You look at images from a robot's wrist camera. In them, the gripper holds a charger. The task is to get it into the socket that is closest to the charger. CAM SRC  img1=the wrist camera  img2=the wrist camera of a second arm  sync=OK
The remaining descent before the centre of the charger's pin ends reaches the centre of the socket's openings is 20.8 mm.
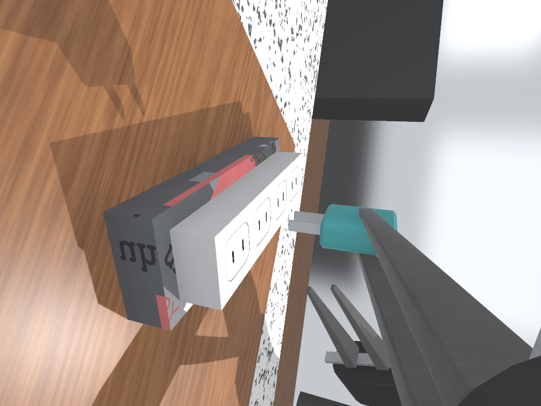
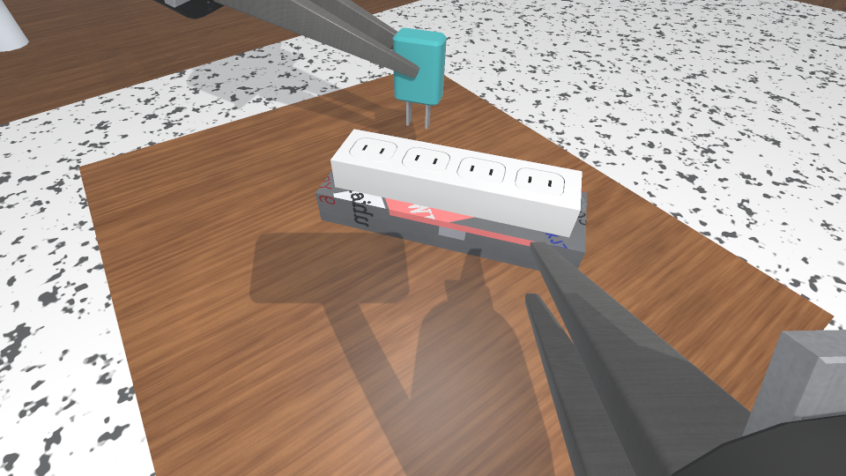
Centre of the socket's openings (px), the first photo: (262,220)
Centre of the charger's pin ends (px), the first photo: (291,220)
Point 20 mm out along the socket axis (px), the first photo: (293,224)
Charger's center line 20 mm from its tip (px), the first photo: (326,224)
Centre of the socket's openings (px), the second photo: (426,159)
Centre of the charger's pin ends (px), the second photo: (418,125)
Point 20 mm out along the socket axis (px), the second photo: (427,133)
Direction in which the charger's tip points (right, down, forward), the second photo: [-0.02, 0.68, 0.73]
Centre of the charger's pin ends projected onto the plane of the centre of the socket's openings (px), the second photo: (417,151)
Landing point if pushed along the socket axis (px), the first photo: (258,216)
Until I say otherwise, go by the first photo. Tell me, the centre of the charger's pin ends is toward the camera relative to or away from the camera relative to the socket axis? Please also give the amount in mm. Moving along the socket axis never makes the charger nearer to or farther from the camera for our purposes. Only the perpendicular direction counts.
10 mm toward
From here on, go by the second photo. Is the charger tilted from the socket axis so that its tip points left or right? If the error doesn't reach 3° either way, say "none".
none
